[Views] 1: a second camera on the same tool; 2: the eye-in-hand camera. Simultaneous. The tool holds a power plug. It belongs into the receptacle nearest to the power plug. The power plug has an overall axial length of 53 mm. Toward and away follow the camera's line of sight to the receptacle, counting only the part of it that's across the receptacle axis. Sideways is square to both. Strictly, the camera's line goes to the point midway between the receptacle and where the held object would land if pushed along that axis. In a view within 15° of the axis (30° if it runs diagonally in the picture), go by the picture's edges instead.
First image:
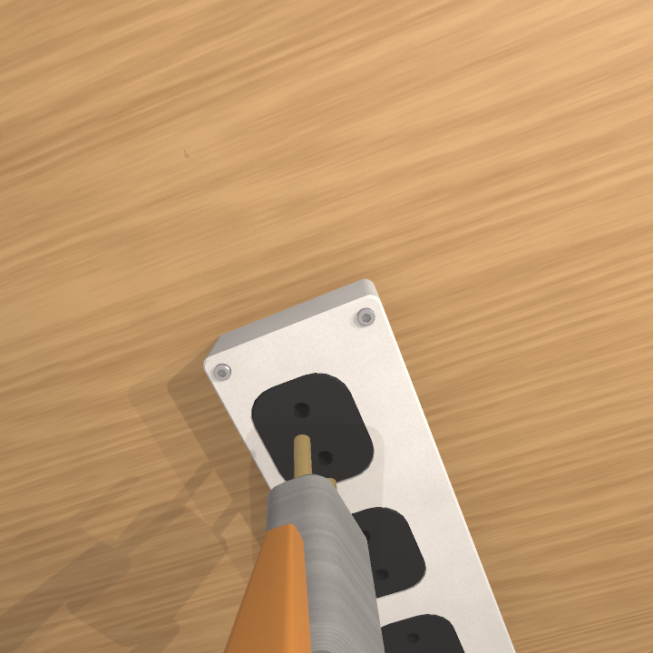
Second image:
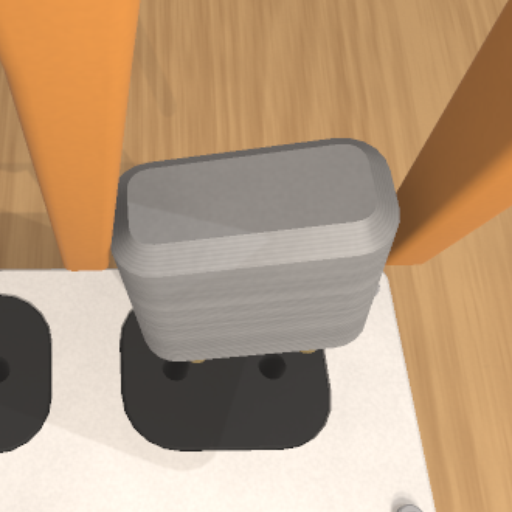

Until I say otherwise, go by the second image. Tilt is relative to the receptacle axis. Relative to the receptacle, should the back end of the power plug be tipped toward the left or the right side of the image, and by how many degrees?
Toward the right side, 10 degrees
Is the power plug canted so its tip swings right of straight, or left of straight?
Right
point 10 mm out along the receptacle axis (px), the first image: (312, 453)
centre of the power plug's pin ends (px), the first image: (315, 461)
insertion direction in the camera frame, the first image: [0.00, -0.34, 0.94]
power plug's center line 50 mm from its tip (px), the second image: (247, 205)
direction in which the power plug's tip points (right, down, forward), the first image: [-0.07, -0.51, 0.85]
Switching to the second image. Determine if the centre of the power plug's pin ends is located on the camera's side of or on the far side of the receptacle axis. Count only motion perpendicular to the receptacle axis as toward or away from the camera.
camera's side
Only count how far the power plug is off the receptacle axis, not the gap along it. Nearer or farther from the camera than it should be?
nearer
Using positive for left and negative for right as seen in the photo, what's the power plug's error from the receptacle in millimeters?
-2.5 mm
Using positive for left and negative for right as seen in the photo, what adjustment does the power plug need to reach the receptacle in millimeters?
+2.5 mm
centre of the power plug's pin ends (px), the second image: (251, 347)
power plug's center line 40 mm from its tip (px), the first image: (325, 612)
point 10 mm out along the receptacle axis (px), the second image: (233, 349)
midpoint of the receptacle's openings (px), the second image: (224, 366)
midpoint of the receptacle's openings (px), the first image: (313, 434)
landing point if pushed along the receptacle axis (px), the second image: (233, 375)
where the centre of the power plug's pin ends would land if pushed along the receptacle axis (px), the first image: (317, 428)
